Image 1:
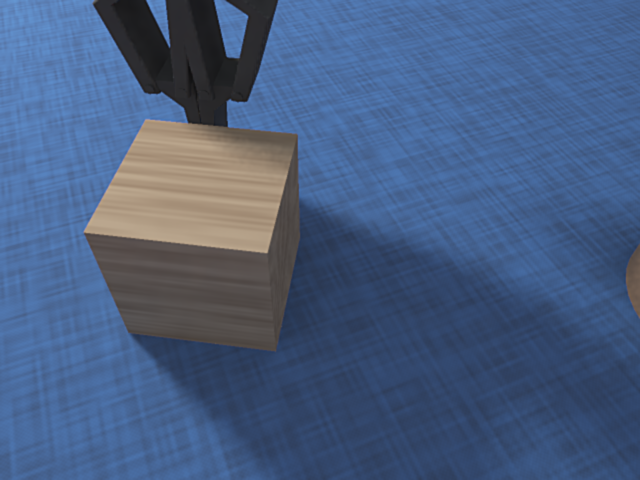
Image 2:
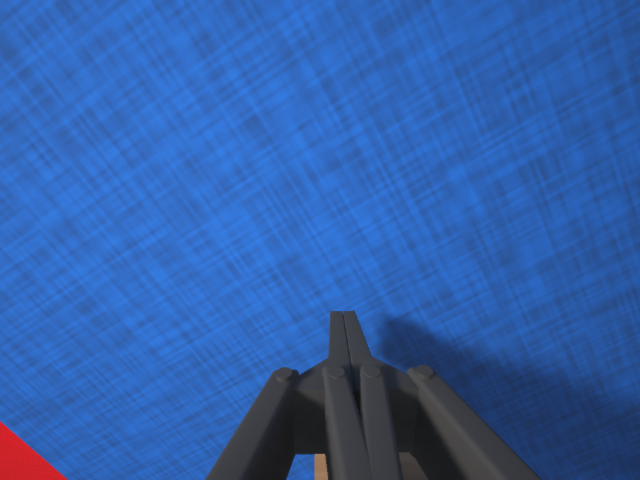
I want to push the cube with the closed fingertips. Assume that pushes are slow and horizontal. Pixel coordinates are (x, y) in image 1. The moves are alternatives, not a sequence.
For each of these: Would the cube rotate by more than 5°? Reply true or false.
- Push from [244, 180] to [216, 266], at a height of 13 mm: false
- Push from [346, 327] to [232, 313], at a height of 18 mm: true
